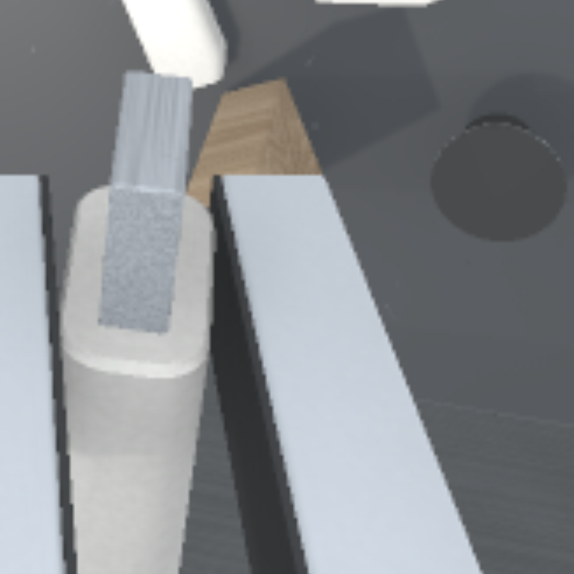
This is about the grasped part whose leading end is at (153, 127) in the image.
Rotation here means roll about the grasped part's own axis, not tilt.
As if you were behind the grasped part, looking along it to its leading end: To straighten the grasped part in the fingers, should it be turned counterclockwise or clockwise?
clockwise

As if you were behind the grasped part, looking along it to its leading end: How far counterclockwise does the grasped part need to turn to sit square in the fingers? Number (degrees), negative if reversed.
-10

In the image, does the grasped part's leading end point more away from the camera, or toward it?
toward

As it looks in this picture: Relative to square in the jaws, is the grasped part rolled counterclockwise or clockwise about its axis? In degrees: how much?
10 degrees clockwise
